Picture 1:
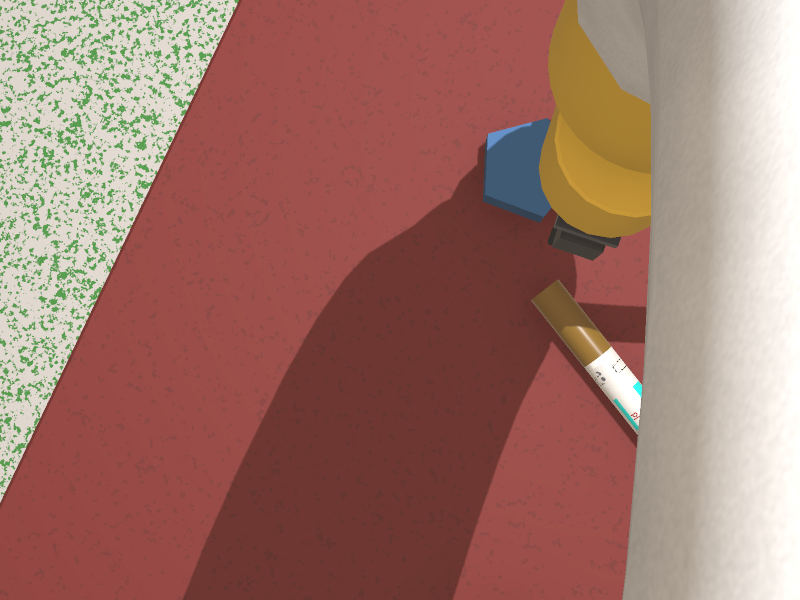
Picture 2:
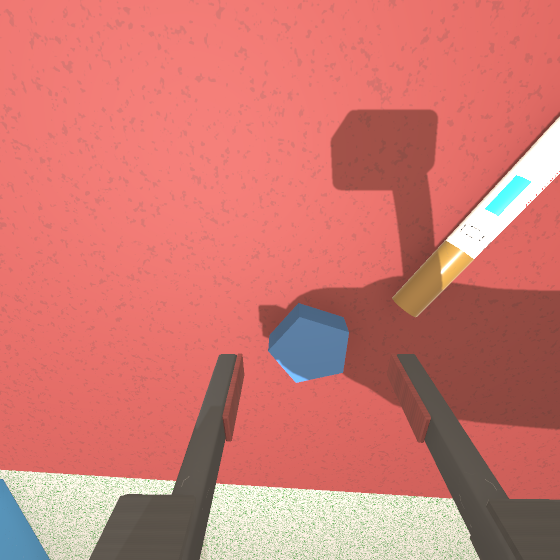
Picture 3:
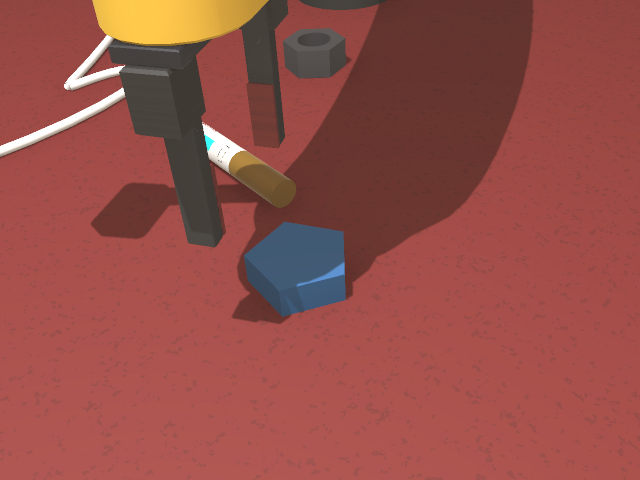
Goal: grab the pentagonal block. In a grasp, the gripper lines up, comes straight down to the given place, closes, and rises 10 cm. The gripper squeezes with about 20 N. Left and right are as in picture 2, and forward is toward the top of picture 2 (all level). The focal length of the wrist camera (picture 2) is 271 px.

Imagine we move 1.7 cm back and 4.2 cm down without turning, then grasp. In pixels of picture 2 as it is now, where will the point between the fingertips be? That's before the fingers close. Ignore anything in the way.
(306, 336)

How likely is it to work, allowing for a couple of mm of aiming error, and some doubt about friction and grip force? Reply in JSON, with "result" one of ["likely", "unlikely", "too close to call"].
{"result": "likely"}
